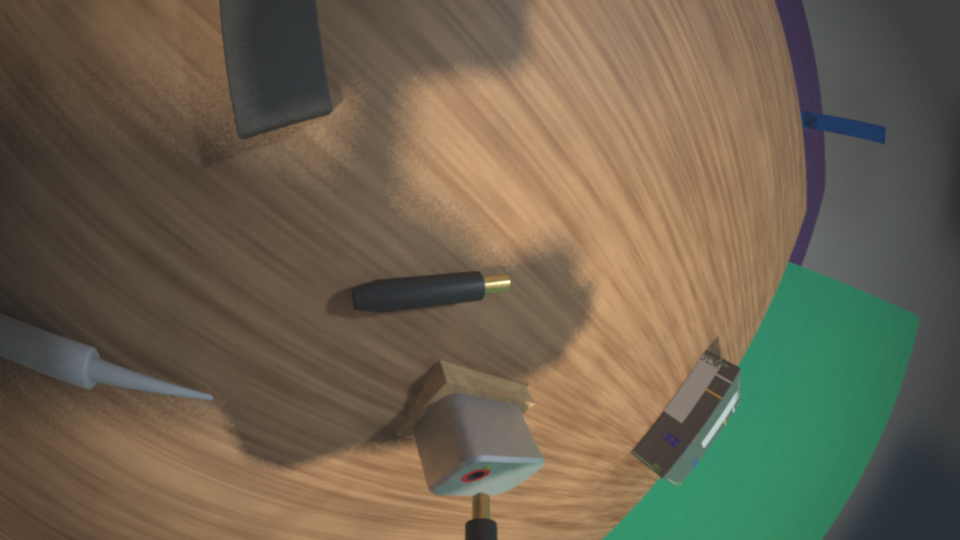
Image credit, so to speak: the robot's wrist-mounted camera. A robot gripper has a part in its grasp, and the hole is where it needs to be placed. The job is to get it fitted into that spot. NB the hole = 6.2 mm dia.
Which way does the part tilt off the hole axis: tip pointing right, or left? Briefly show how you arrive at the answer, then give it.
Tip at x=480, y=495
10 mm back along its center line: x=481, y=522
If it were straight, that would be at x=491, y=522
The difference has a component of 9.1 px left
At about 3.33 px/mm, that's 9.1 / 3.33 = 2.7 mm
Its tail end leans asin(2.7 / 10) = 16° that way, so its tip points right
=> right
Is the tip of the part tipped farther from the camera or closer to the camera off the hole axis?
farther
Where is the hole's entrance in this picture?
x=475, y=475
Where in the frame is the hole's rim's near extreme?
x=474, y=472
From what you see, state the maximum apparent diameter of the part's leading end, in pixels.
12 px
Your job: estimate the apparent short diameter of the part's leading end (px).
6 px
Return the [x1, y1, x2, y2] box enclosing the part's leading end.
[474, 492, 487, 498]
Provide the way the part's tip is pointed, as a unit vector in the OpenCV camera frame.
[0.00, -0.38, 0.93]
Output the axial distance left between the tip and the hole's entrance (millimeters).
7.1 mm
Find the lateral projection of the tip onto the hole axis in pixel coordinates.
x=482, y=494
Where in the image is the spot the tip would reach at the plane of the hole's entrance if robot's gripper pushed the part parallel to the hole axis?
x=474, y=476
